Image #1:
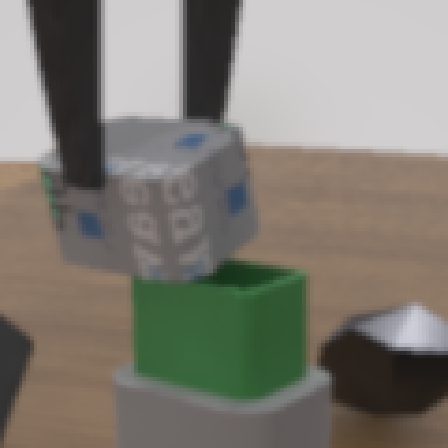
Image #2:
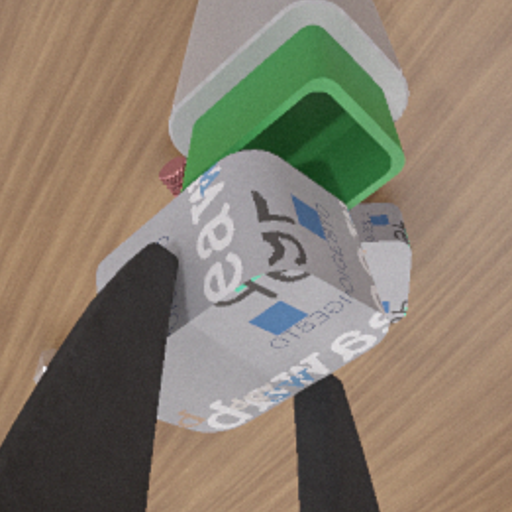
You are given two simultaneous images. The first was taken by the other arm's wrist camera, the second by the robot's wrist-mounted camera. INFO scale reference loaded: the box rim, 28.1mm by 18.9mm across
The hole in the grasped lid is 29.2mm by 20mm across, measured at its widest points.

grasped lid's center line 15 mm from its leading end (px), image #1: (143, 168)
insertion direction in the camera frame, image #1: [0.00, 0.96, 0.29]

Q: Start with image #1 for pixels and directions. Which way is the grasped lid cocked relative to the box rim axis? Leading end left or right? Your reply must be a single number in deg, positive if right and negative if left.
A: 10

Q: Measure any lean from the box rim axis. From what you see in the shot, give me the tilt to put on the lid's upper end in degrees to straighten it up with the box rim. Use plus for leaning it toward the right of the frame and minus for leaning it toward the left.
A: 10°
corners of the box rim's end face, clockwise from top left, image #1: (123, 271), (190, 250), (314, 271), (251, 295)
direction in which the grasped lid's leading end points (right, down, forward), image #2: [-0.17, -0.70, 0.70]
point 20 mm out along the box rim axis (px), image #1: (216, 158)
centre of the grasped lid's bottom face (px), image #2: (221, 247)
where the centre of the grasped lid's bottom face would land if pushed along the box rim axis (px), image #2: (222, 233)

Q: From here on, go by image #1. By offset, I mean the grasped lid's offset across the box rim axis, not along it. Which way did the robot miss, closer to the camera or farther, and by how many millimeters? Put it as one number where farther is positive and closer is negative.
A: +8.6 mm

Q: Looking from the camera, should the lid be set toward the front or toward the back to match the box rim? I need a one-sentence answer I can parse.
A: It should be set toward the front.
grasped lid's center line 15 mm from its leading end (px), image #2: (238, 335)
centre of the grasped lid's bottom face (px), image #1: (160, 243)
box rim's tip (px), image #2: (291, 179)
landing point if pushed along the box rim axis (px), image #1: (160, 261)
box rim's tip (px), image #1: (218, 271)

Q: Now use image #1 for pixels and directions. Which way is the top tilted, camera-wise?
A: Toward the camera.

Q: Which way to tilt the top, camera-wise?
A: Away from the camera.
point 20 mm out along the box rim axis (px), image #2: (297, 275)

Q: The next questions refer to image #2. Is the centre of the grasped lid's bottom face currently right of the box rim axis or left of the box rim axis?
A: left

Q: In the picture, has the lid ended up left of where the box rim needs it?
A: Yes

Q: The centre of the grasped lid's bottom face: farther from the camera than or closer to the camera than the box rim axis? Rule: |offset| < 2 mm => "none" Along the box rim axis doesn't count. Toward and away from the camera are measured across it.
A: farther
